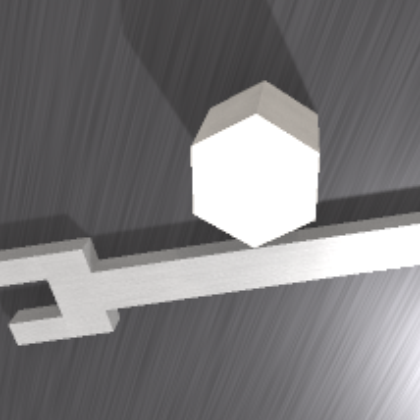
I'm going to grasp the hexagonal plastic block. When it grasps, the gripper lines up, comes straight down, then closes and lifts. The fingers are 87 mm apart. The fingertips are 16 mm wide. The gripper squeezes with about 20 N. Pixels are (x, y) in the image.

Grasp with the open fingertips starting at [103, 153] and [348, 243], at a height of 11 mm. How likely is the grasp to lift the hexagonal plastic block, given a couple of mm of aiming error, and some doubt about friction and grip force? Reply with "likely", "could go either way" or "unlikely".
could go either way
